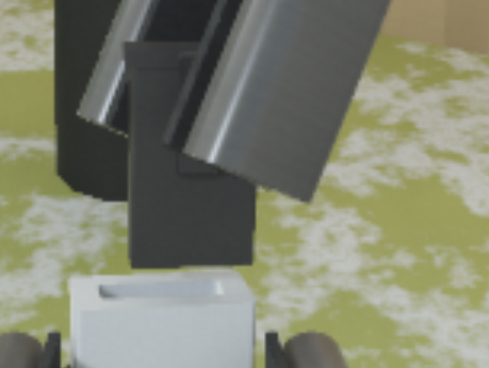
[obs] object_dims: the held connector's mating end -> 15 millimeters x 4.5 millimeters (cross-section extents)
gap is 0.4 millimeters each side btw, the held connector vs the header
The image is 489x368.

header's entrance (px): [160, 289]
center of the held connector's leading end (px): [189, 261]
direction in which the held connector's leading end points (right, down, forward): [-0.02, 0.94, 0.33]
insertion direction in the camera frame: [-0.01, 0.96, 0.27]
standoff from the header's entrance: 4.9 mm
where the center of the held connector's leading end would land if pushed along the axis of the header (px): [189, 299]
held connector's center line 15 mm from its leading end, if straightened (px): [192, 141]
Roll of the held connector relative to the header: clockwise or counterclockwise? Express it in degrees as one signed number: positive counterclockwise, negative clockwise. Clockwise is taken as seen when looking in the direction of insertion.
-1.3
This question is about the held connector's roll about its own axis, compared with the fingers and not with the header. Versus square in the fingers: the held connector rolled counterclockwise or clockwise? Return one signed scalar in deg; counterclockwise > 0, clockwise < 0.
-28.7
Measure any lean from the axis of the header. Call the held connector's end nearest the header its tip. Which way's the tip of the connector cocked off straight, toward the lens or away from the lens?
Away
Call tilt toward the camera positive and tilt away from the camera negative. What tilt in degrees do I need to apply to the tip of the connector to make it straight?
+3.6°
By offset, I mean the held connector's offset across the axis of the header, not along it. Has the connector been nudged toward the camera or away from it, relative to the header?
Toward it
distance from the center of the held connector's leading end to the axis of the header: 4.8 mm
